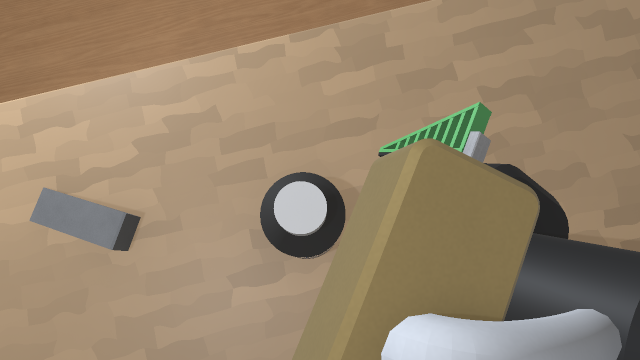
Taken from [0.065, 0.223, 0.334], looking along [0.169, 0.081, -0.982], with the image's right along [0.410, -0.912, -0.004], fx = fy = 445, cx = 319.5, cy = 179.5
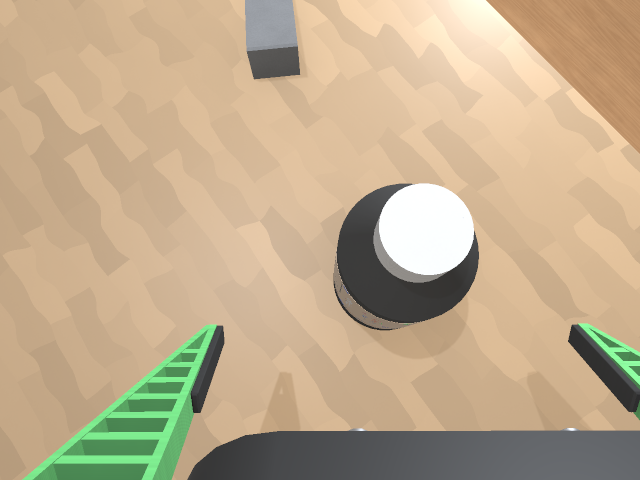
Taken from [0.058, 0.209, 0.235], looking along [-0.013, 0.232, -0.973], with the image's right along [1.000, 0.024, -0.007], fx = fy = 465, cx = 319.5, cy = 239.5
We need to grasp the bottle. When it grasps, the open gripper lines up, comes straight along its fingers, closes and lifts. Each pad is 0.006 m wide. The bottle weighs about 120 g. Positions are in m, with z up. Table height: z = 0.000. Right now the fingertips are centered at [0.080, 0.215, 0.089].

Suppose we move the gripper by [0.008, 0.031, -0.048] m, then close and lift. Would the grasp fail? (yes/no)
no

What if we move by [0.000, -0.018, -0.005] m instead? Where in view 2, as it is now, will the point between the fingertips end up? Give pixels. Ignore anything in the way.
[394, 393]

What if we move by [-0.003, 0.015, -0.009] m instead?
[382, 287]

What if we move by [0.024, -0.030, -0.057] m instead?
[434, 413]

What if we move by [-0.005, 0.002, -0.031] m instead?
[369, 330]
